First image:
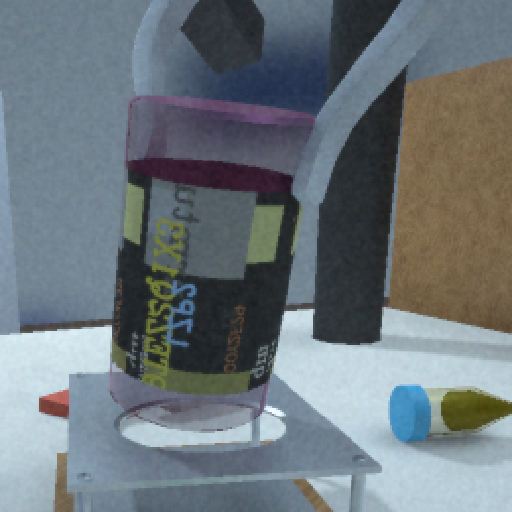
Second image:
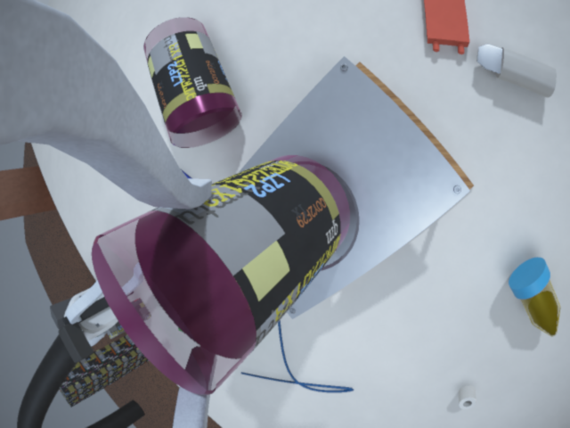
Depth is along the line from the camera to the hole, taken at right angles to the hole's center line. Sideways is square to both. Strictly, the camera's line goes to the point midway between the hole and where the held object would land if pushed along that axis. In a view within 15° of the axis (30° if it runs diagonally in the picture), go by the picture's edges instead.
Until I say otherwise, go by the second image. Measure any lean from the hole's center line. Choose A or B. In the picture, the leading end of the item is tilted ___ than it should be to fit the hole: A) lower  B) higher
B

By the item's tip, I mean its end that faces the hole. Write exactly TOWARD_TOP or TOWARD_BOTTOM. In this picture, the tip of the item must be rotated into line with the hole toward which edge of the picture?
TOWARD_BOTTOM

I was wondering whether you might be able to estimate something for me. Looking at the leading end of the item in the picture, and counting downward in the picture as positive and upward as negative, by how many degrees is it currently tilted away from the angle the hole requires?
-8°

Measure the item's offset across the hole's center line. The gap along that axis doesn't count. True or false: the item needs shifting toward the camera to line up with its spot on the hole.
False

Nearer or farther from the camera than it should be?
nearer

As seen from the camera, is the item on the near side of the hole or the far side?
near

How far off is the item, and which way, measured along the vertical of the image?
7 mm toward the top

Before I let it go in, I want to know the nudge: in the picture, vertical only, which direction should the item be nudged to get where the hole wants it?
Down

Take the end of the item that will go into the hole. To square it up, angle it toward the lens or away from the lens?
Away from the lens
